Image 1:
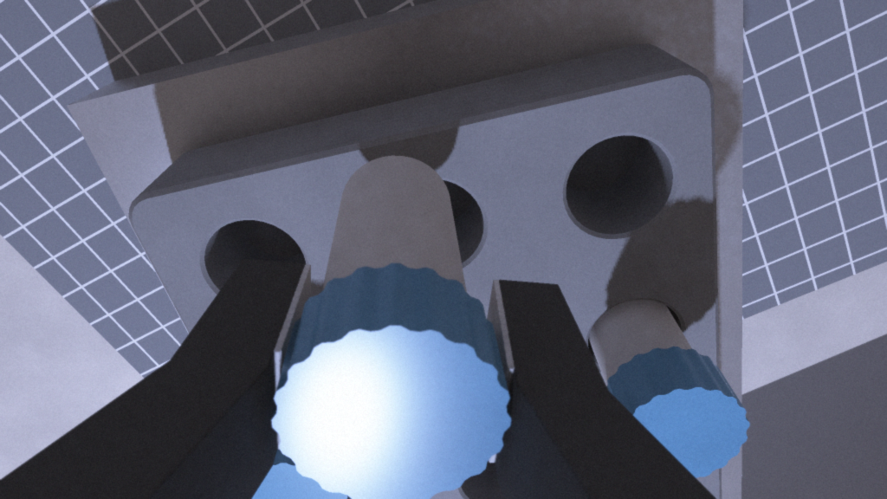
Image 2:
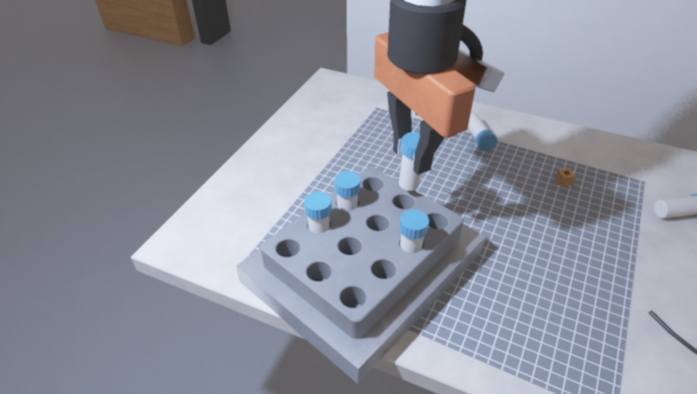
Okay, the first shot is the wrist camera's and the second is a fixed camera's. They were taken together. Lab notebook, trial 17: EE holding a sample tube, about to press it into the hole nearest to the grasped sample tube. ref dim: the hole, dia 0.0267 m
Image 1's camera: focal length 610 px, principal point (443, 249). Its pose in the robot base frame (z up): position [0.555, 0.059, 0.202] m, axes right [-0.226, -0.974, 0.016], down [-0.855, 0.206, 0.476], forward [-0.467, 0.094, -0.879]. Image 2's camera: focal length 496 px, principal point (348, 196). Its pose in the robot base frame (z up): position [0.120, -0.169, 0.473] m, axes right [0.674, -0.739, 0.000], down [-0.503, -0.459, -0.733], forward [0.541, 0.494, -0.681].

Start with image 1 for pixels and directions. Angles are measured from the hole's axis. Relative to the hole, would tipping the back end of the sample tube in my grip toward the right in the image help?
No

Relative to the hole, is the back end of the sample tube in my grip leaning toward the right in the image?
Yes

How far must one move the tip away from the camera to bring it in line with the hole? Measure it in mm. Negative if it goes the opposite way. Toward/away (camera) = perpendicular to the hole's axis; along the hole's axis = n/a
12.7

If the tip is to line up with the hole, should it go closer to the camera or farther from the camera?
farther

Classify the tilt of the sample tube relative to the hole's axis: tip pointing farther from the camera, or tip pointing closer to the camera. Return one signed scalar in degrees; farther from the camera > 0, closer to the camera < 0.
0

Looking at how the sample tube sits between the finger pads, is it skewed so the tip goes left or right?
left
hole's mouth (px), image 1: (432, 228)
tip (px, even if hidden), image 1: (396, 205)
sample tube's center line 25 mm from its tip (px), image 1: (395, 260)
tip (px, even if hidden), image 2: (408, 184)
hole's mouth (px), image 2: (403, 201)
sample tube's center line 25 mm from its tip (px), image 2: (411, 168)
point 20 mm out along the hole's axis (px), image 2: (404, 188)
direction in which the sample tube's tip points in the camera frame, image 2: [-0.02, 0.70, 0.71]
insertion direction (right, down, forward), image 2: [0.00, 0.73, 0.68]
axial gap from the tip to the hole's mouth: 15.0 mm
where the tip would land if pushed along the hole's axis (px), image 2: (407, 193)
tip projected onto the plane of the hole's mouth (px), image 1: (399, 180)

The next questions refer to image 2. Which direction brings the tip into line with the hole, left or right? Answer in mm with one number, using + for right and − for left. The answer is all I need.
-4.2

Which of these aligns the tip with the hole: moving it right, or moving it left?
left
